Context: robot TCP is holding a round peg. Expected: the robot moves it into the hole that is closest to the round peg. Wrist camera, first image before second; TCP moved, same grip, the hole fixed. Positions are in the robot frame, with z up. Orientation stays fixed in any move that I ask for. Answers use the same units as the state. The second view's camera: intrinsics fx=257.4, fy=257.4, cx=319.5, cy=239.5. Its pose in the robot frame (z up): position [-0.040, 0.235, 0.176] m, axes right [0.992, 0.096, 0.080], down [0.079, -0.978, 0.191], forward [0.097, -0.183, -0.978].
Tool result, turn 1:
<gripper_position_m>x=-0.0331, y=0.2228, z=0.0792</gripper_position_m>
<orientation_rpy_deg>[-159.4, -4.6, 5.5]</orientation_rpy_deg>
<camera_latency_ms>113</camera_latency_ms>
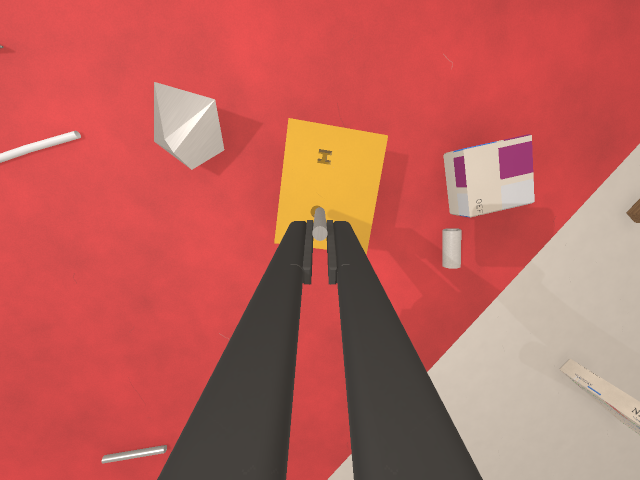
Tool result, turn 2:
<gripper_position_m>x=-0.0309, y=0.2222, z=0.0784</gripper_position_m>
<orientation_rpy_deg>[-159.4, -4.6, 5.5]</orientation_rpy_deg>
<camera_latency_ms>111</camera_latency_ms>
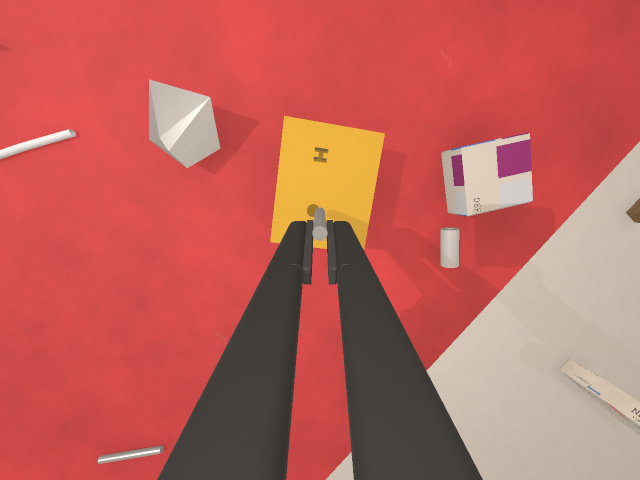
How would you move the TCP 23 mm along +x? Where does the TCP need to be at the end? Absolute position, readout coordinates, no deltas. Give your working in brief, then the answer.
Now at x=-0.0309, y=0.2222, z=0.0784
Move by x=0.0230, y=0.0000, z=0.0000
x: -0.0309 + 0.0230 = -0.0079
y: 0.2222 + 0.0000 = 0.2222
z: 0.0784 + 0.0000 = 0.0784
=> x=-0.0079, y=0.2222, z=0.0784

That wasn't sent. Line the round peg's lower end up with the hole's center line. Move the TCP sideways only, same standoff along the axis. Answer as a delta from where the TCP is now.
x=-0.0029, y=-0.0002, z=0.0000

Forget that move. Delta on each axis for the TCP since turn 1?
x=0.0022, y=-0.0006, z=-0.0008

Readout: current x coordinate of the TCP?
-0.0309 m
